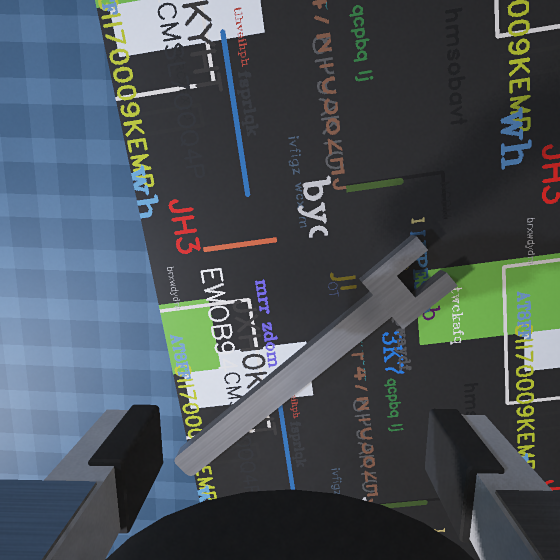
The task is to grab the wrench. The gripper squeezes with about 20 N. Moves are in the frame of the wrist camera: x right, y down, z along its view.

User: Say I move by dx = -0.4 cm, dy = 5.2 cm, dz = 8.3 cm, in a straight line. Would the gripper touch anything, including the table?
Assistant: Yes.

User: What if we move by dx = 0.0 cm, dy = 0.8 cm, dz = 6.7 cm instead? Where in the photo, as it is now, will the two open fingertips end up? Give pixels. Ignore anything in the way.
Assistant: [204, 395] and [372, 397]

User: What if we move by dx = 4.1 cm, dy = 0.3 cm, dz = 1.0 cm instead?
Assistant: [295, 433] and [542, 438]

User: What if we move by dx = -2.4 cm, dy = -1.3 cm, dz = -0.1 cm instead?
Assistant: [79, 393] and [344, 396]

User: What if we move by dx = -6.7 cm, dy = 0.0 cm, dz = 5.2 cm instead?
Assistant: [44, 387] and [224, 389]

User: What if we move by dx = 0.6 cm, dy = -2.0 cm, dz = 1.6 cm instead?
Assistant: [194, 358] and [426, 360]

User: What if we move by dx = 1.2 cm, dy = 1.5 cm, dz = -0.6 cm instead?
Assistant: [198, 495] and [477, 501]

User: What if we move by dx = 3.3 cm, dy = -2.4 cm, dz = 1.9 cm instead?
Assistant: [272, 345] and [501, 346]

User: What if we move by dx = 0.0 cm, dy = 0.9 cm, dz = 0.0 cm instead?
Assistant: [161, 463] and [426, 468]
